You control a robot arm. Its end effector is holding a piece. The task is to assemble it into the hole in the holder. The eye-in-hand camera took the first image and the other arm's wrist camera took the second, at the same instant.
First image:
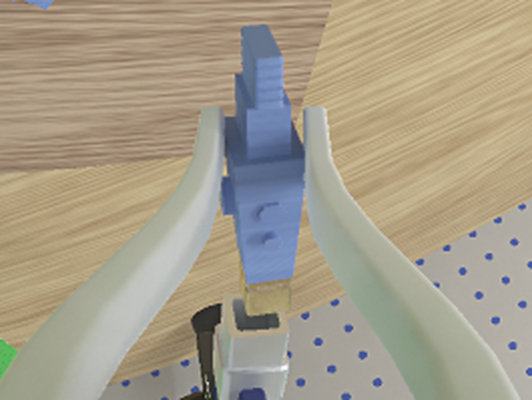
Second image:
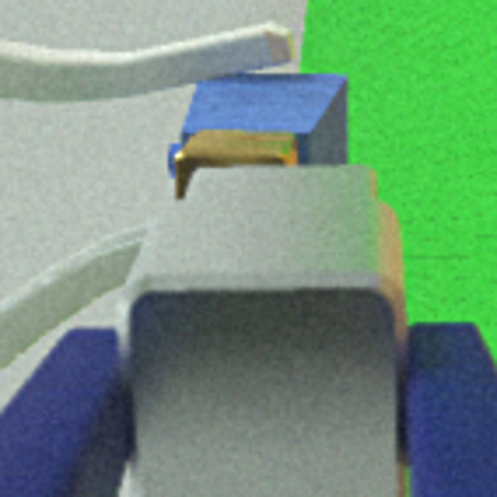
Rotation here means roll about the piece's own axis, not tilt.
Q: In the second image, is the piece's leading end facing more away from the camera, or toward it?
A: Toward

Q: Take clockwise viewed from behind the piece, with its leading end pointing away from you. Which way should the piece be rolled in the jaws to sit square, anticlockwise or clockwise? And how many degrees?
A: Clockwise, 12°

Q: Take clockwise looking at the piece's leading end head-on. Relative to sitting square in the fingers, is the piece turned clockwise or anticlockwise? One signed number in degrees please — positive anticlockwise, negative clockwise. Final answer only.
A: -12
